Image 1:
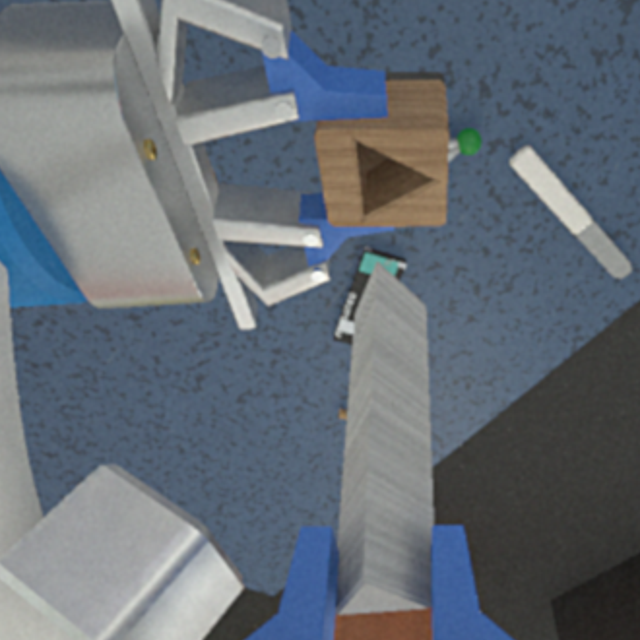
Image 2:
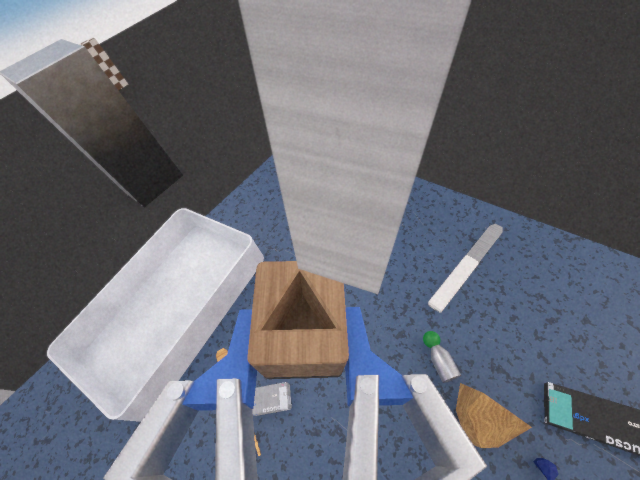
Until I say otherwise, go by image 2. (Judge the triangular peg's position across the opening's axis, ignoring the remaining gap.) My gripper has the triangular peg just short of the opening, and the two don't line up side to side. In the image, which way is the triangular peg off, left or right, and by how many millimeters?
Right, 13.1 mm
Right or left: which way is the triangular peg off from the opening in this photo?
It's off to the right.
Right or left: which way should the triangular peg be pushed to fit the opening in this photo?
It should be pushed to the left.
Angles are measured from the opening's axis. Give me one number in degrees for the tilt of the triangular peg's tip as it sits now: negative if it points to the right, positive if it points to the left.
-2°
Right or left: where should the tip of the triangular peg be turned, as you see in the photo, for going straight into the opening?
left
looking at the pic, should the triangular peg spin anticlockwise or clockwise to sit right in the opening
anticlockwise
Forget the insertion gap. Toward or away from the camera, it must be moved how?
Toward the camera
